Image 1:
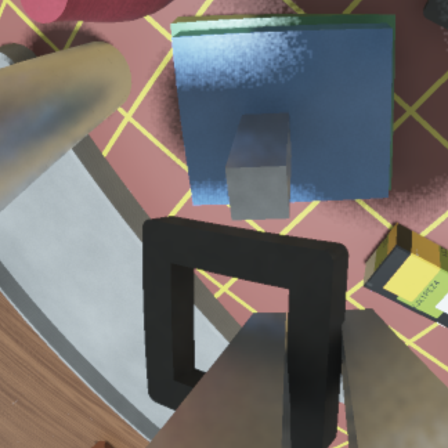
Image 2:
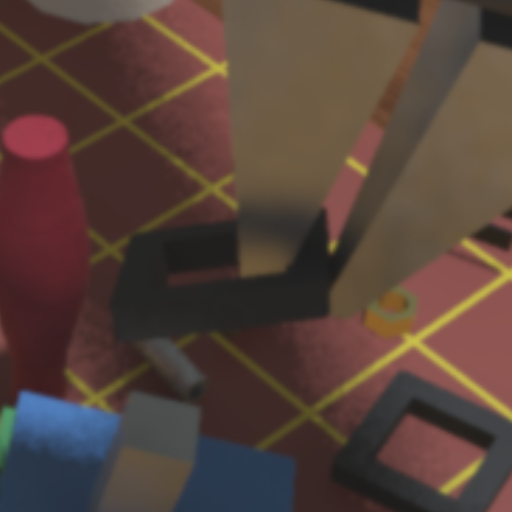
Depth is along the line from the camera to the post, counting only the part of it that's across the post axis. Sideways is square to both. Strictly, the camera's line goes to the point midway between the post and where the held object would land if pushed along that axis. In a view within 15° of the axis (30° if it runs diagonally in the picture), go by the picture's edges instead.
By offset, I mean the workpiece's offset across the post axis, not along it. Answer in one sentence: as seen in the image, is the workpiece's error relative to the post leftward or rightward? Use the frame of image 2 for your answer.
Its error is rightward.
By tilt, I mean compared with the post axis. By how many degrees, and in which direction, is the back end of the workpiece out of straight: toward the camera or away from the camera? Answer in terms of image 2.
19°, away from the camera
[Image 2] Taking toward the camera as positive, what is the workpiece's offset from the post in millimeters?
3.1 mm
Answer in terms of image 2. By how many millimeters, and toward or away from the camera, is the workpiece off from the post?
3.1 mm toward the camera.
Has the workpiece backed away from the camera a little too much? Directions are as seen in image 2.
No
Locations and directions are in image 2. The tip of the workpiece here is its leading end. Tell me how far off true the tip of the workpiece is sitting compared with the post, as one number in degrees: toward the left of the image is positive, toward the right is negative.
-29°
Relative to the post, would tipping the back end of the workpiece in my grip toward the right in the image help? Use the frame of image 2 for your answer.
Yes
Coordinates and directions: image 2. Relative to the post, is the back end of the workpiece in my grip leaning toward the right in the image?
No
